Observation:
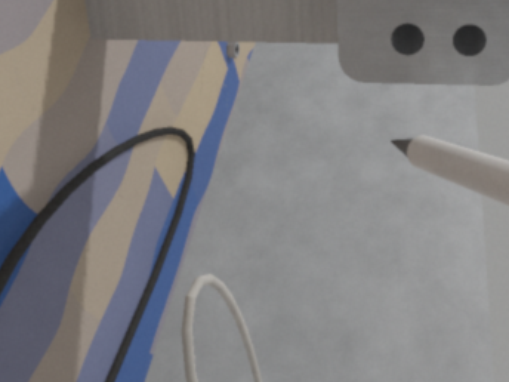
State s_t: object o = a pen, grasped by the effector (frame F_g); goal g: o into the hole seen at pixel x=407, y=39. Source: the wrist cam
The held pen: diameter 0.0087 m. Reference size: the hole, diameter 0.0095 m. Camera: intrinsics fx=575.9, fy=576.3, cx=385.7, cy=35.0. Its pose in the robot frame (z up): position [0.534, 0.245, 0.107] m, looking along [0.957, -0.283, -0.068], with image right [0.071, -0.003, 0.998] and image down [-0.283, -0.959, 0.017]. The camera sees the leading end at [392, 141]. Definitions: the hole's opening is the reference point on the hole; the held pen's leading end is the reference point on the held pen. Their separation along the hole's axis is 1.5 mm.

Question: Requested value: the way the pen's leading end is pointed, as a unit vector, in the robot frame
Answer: [0.83, -0.27, -0.48]
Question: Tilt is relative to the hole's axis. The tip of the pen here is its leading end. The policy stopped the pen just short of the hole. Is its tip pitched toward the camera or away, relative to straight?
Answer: Its tip is pitched away from the camera.
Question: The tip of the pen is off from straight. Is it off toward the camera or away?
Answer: away
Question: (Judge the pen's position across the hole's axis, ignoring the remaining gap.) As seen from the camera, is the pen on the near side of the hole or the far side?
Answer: far
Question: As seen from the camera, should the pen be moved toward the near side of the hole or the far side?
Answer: near
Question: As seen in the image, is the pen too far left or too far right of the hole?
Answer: Too far left
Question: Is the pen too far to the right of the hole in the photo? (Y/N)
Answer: N
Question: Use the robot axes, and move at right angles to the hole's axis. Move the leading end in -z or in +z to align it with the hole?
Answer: +z
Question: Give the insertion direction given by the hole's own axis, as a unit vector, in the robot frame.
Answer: [1.00, 0.00, 0.00]
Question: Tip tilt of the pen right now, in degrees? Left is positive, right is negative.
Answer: +27°
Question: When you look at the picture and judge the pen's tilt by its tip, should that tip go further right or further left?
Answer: The tip should go further right.
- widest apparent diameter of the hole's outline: 34 px
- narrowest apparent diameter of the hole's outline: 32 px
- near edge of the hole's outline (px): [409, 23]
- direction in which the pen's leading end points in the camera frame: [-0.42, 0.01, 0.91]
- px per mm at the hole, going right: 3.5
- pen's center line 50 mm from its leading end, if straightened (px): [377, 249]
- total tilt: 33 deg
